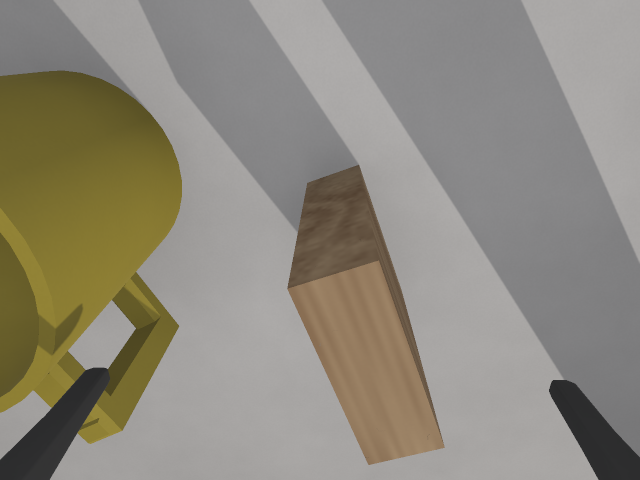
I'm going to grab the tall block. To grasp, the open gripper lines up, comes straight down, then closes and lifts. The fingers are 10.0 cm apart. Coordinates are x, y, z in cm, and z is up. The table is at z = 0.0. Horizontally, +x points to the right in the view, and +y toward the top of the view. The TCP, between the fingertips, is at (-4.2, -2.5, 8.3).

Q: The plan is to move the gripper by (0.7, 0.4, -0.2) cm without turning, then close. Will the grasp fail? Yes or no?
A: Yes

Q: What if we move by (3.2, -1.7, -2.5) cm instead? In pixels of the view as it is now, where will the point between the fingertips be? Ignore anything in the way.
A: (437, 368)

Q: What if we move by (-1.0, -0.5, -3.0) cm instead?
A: (295, 322)
